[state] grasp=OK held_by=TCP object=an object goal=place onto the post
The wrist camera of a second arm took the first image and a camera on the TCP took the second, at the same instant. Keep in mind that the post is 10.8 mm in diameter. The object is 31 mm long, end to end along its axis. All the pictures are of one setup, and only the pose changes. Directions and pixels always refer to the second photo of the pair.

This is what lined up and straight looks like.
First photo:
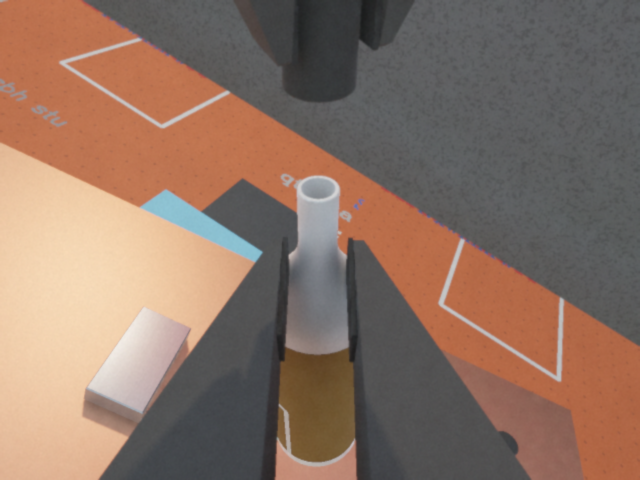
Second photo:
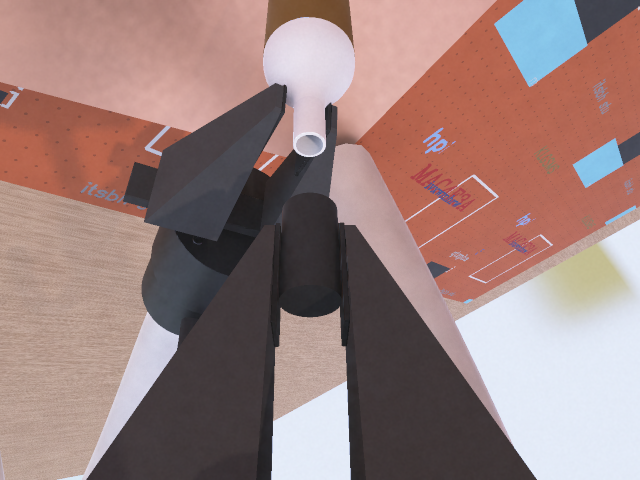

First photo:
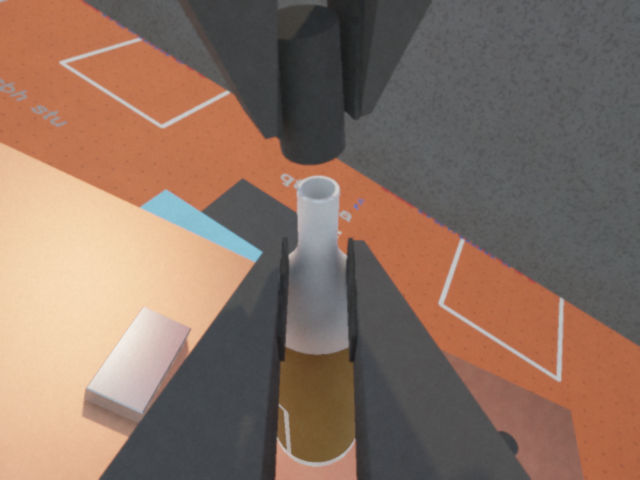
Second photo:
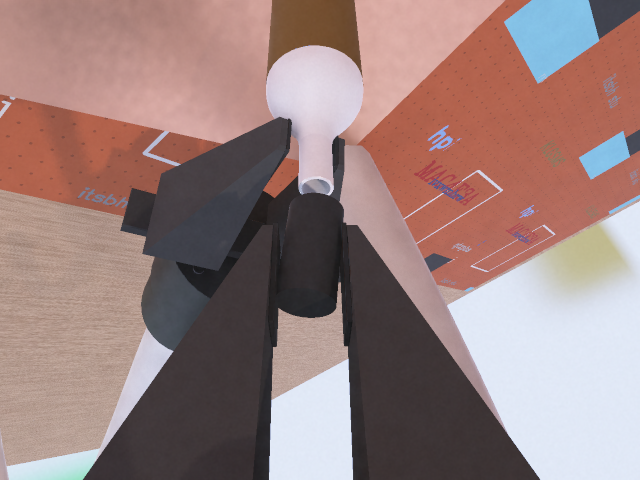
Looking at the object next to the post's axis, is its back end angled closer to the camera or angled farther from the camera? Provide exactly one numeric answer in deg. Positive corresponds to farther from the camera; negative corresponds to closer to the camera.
0

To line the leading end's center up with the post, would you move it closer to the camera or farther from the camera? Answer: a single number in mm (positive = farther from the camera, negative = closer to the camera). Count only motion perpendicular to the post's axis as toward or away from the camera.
3.1

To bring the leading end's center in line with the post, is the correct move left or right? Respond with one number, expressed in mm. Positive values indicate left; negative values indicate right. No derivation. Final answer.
0.1
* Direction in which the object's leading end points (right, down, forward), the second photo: [0.10, -0.81, 0.58]

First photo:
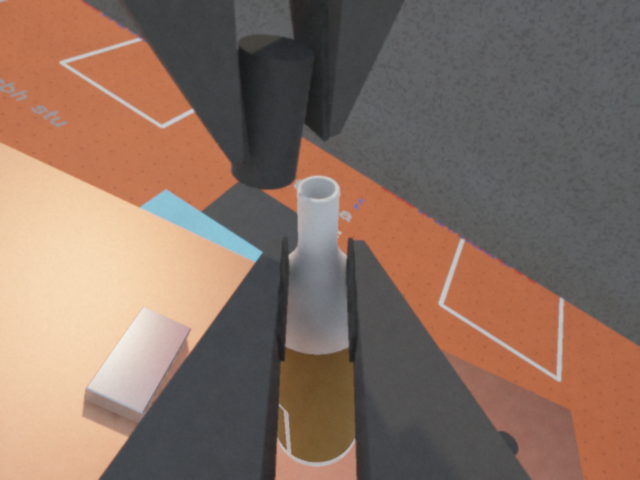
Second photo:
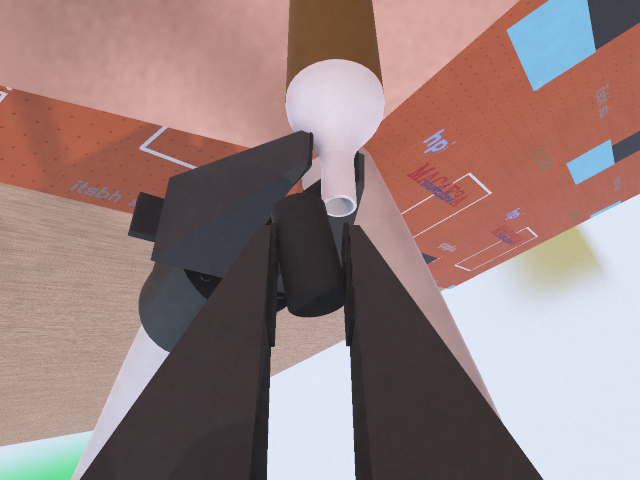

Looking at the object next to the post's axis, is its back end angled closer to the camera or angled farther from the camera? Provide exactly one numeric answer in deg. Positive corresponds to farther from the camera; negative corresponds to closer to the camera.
-1

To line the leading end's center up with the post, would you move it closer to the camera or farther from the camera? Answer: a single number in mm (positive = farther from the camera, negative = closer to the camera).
5.7

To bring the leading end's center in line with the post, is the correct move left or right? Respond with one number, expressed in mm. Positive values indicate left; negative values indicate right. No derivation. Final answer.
-12.3
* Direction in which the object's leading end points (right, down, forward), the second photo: [-0.19, -0.79, 0.58]

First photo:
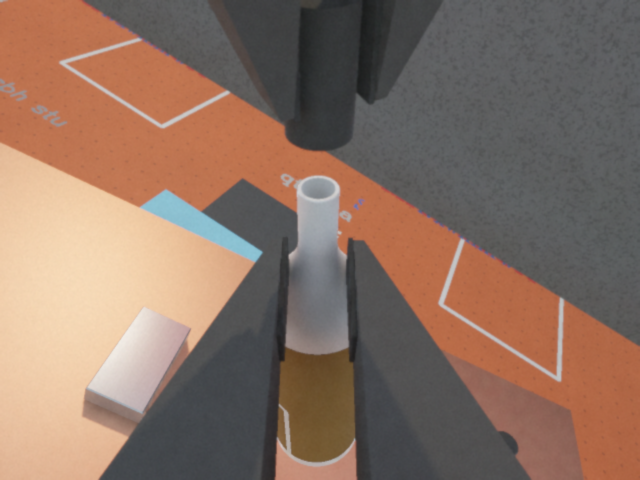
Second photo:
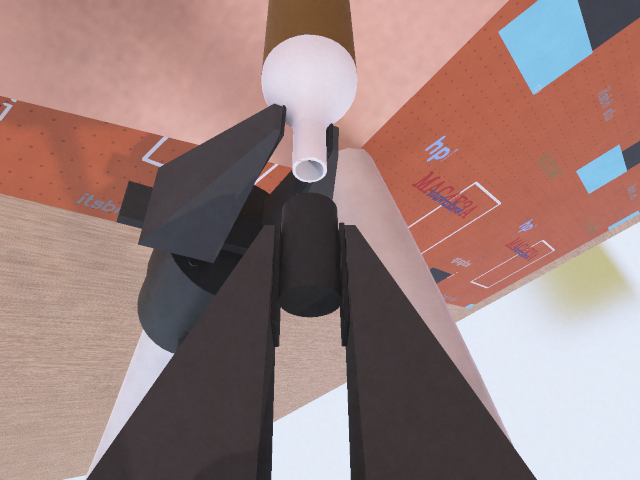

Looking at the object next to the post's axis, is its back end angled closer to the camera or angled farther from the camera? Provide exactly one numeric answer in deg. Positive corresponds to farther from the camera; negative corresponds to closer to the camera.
0

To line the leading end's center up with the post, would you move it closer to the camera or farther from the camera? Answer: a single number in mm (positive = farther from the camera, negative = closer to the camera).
-0.1

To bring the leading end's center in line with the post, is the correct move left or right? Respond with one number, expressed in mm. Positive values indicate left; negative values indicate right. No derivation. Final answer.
0.0
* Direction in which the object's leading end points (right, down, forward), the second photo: [-0.01, -0.78, 0.62]

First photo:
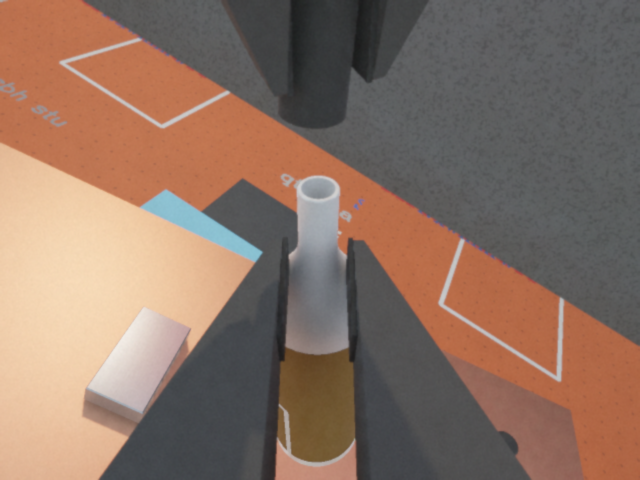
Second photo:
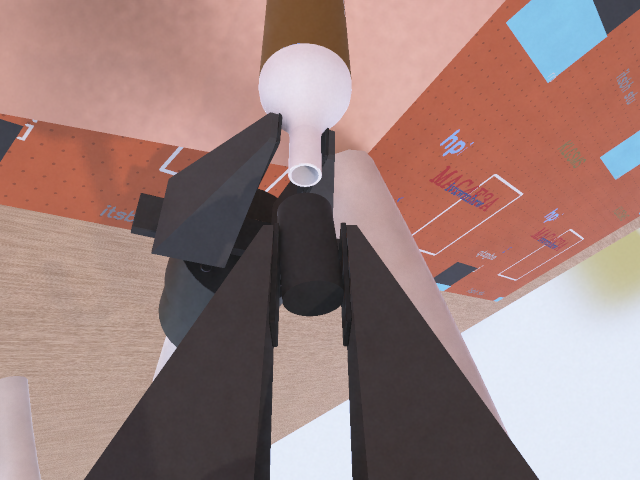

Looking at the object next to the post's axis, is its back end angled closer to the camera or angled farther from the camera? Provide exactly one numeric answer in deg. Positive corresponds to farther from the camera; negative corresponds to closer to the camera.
-3

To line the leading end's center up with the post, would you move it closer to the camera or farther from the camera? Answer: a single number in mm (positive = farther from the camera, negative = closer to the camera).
4.3

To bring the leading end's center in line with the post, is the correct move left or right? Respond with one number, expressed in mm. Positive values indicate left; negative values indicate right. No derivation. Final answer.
-0.1
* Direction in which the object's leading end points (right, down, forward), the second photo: [-0.09, -0.75, 0.65]

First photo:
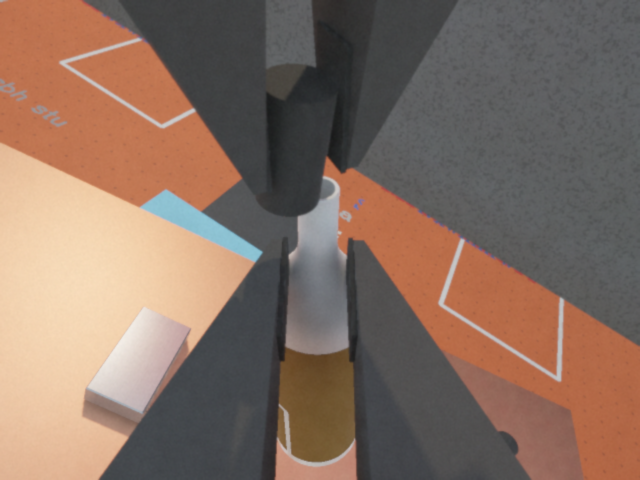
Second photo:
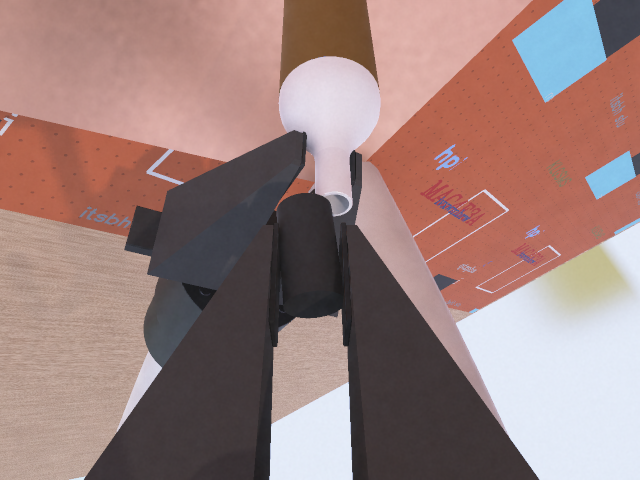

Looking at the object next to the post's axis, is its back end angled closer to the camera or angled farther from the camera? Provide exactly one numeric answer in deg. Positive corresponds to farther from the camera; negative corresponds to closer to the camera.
5

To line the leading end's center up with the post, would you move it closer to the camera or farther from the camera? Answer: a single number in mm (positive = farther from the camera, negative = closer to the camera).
-0.5

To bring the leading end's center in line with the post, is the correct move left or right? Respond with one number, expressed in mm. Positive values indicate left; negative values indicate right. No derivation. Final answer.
-8.8
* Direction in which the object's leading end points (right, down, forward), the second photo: [-0.10, -0.83, 0.55]
